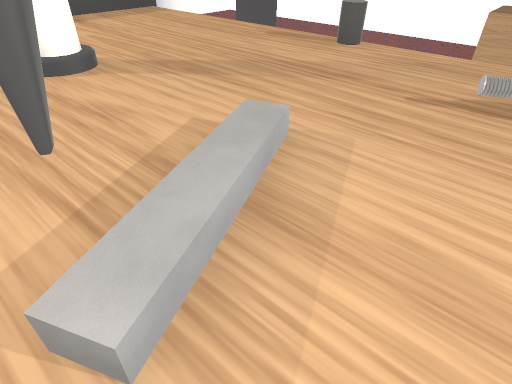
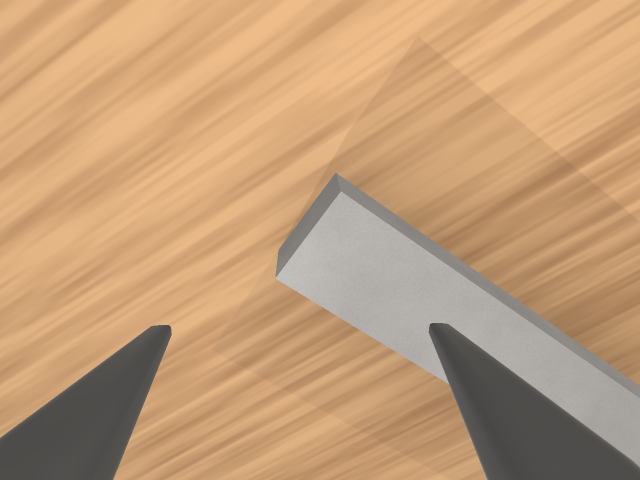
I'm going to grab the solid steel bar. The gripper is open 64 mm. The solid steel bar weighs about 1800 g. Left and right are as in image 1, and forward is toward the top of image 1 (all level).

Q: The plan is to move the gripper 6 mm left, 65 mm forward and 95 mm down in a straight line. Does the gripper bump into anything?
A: Yes.
